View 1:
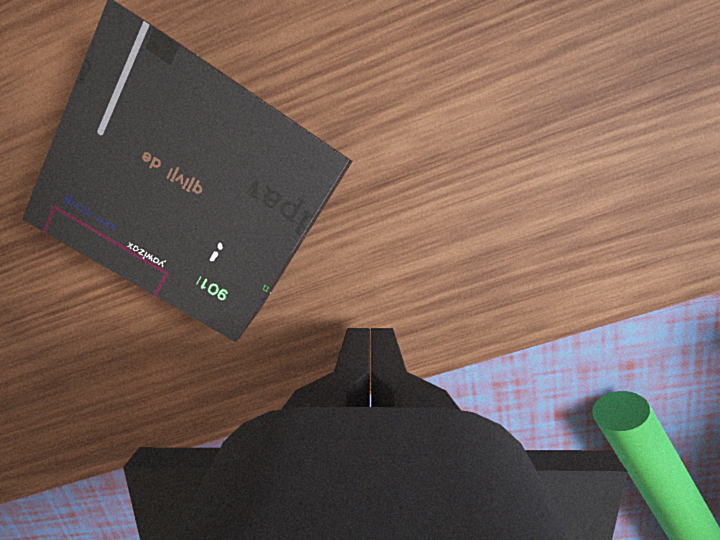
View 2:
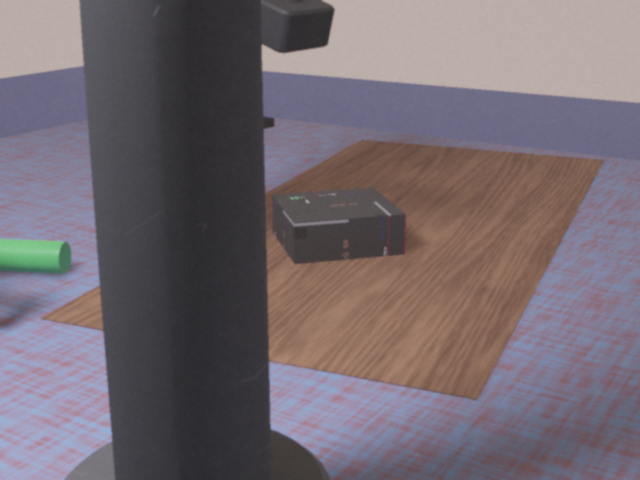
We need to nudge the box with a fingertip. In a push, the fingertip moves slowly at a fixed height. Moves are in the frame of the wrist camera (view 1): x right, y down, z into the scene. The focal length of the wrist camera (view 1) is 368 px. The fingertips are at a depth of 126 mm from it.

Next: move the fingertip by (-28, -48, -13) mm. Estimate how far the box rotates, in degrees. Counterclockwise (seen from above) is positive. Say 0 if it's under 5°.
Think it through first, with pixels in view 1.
The push goes from (370, 358) to (279, 213).
In view 1, it goes mostly up.
The center of mass is at (200, 187). Projected to the push's height, it's at (193, 188).
The push's line passes right of the center of mass.
Pushing up, right of the center of mass, turns it counterclockwise.
Answer: 19

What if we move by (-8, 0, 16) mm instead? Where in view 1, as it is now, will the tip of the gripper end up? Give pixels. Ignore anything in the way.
(347, 348)

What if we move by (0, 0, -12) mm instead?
(371, 367)

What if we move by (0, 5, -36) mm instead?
(375, 414)
